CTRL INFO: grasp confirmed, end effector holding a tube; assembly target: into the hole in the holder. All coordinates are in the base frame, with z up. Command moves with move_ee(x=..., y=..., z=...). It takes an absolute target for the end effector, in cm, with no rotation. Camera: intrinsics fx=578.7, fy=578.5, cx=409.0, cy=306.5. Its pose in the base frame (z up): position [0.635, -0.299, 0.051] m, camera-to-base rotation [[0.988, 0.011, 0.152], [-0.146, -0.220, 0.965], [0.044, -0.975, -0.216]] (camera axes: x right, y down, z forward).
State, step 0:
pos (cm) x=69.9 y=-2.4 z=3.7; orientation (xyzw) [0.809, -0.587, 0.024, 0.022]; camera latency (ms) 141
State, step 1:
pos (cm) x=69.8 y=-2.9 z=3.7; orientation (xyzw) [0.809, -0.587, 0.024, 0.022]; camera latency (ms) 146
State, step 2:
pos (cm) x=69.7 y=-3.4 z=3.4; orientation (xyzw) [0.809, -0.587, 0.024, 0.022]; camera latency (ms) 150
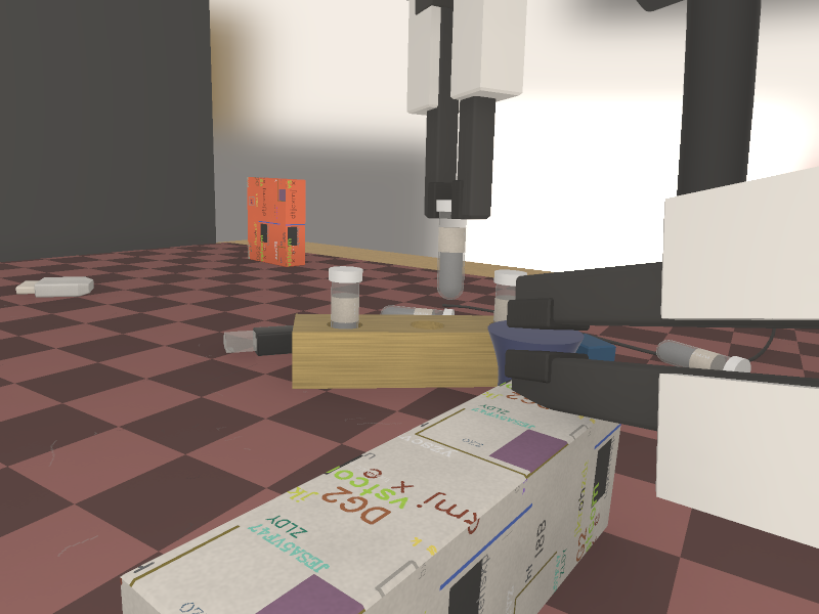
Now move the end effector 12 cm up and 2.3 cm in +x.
move_ee(x=72.0, y=-3.4, z=15.4)
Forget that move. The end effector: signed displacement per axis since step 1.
x=-0.1 y=-0.5 z=-0.3
